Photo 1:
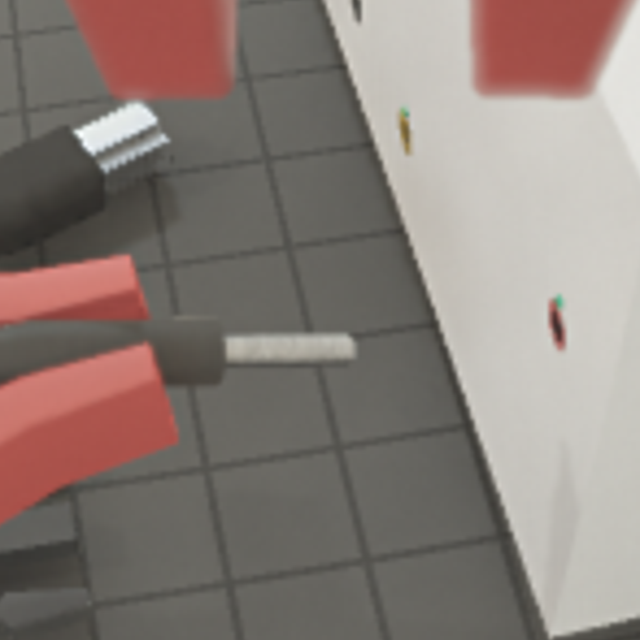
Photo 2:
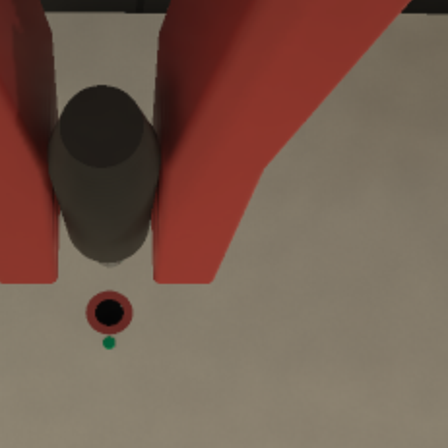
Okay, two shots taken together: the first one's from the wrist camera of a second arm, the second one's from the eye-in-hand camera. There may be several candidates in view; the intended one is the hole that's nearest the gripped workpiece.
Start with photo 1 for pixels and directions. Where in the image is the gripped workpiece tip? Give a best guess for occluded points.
(350, 349)

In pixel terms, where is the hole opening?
(556, 325)

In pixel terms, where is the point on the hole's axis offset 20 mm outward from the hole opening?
(409, 353)

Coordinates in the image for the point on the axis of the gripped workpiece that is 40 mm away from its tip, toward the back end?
(40, 355)

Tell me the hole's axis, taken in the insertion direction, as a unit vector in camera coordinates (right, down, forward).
[0.97, -0.18, 0.17]

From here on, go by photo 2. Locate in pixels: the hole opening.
(109, 312)

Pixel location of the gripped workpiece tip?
(110, 251)

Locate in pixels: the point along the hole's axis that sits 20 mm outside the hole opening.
(109, 255)

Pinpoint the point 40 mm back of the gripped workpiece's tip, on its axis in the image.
(104, 162)

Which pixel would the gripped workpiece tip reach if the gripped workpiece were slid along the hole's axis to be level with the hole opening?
(109, 332)

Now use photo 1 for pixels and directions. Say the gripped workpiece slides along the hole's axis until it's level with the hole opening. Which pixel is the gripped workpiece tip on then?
(559, 310)

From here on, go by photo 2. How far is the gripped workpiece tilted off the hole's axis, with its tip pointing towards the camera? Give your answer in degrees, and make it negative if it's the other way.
-16

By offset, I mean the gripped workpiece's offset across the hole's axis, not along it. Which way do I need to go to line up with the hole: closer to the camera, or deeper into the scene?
Deeper into the scene.

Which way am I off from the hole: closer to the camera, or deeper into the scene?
Closer to the camera.

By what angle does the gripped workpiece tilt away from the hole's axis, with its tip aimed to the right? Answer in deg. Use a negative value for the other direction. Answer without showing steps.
1

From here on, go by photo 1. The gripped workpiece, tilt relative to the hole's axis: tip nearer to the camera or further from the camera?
further

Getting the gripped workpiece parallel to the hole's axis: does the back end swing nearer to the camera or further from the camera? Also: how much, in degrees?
further, 14°

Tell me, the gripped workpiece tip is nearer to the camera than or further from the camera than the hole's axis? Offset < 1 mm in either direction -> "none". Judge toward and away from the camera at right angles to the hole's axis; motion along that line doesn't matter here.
nearer
